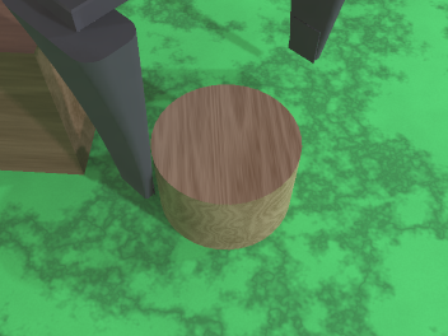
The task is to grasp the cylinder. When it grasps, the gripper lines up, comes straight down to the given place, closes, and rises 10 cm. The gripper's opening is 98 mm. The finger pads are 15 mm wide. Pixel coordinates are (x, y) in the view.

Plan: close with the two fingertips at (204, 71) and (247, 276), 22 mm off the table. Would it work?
Yes
